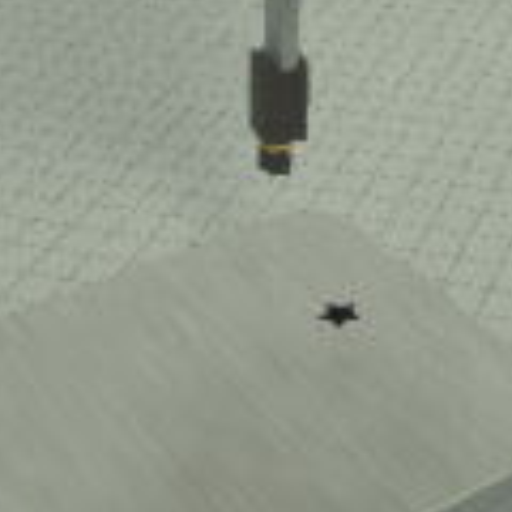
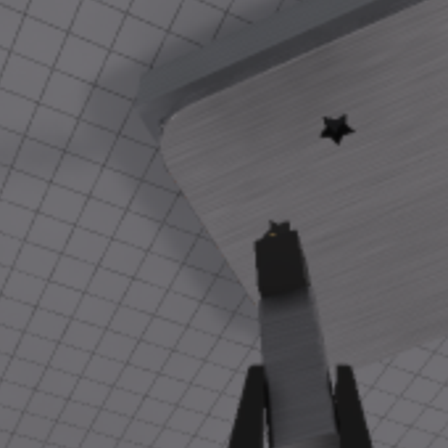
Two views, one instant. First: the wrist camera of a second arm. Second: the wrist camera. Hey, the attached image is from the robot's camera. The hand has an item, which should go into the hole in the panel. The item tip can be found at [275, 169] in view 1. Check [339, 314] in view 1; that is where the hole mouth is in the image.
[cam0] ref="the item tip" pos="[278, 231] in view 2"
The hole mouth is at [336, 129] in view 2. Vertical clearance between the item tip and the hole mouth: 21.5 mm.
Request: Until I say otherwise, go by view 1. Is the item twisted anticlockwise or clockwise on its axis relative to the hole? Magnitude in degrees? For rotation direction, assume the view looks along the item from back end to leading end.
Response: clockwise, 10°
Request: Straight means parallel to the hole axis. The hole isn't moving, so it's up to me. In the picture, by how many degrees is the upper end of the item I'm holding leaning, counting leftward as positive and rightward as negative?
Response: -7°
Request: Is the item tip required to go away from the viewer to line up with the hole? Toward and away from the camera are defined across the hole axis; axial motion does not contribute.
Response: no
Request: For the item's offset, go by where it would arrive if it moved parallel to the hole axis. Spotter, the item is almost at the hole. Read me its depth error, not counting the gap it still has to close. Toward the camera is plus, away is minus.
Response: -12 mm
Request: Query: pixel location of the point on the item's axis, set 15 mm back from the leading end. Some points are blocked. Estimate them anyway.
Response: [279, 87]
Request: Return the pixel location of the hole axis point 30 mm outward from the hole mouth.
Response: [327, 155]
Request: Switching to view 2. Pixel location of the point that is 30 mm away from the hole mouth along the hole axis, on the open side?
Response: [355, 222]
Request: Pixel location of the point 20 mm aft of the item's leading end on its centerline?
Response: [286, 298]
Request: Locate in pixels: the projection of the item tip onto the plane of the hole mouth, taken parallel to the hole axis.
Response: [273, 164]
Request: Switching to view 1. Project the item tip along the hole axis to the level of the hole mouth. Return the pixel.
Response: [286, 278]
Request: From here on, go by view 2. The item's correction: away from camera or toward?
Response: Toward the camera.
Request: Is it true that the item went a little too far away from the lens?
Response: Yes
